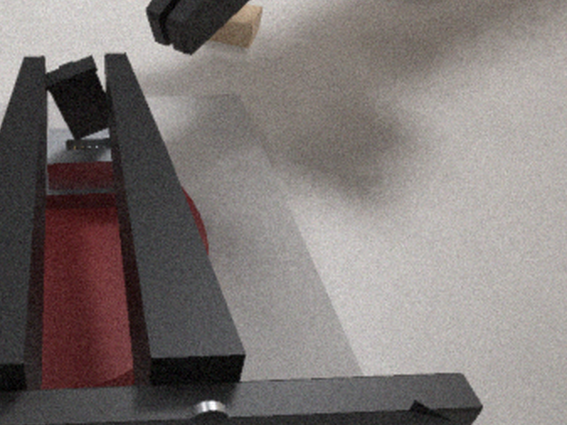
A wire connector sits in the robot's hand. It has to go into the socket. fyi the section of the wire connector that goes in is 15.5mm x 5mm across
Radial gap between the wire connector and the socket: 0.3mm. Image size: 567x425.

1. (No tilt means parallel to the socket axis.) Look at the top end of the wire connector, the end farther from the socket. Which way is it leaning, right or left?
Left
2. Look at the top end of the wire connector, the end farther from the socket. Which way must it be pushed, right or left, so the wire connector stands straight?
Right
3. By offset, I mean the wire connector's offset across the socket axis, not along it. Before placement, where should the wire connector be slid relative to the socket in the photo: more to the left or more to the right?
It should be slid more to the left.
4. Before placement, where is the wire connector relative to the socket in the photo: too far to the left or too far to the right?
It's too far to the right.
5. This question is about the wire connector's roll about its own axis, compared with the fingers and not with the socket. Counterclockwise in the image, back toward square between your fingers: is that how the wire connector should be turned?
No
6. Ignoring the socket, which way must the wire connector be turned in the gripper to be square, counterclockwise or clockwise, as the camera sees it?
It must be turned clockwise in the gripper.
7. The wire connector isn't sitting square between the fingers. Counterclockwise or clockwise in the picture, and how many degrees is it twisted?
Counterclockwise, 12°
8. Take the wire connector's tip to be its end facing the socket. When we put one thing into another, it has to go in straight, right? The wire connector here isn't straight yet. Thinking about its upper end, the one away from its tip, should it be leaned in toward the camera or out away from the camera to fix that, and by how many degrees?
Out away from the camera, 13 degrees.
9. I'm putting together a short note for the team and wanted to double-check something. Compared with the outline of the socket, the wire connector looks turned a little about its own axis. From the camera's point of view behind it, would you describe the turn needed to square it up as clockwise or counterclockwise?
Clockwise
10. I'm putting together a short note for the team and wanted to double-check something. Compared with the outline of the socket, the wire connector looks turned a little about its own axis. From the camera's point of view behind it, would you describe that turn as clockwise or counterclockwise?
Counterclockwise
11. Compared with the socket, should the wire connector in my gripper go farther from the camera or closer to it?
It should go closer to the camera.
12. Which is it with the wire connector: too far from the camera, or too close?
Too far from the camera, 1.4 mm.
